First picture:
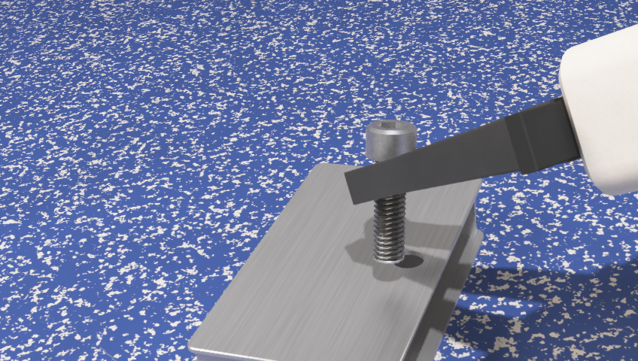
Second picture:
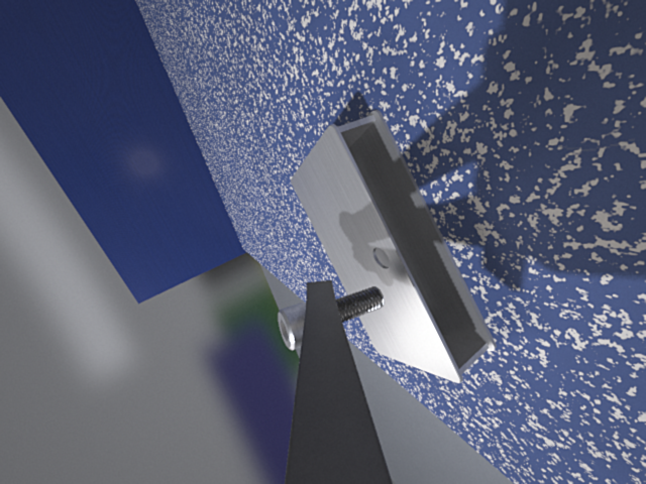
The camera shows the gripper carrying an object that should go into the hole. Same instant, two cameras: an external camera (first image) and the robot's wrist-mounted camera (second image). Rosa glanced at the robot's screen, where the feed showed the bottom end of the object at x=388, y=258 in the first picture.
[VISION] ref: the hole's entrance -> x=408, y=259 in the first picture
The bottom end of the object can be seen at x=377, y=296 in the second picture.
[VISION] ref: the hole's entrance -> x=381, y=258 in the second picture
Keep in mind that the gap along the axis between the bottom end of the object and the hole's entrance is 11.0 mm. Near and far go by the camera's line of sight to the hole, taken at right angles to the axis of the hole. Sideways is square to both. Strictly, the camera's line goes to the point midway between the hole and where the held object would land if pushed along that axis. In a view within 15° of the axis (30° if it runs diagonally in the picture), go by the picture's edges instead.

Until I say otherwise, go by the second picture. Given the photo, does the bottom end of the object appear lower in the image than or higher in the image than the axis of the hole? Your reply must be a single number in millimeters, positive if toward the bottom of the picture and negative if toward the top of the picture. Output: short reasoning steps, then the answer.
Tip at x=377, y=296, hole at x=381, y=258
Gap along the axis ≈ 11.0 mm
Pushed straight in, it lands at x=393, y=286
Its miss has a component of 30.4 px toward the bottom of the picture
Scale that way ≈ 1.93 px/mm
Offset = 30.4 / 1.93 = 15.8 mm
Final answer: 15.8
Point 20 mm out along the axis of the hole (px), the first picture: x=405, y=215
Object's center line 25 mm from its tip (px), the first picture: x=390, y=195
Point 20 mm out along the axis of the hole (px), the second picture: x=351, y=276
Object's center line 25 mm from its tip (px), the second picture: x=335, y=311
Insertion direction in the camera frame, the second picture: [0.82, -0.43, 0.39]
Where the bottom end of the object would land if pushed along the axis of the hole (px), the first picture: x=390, y=282
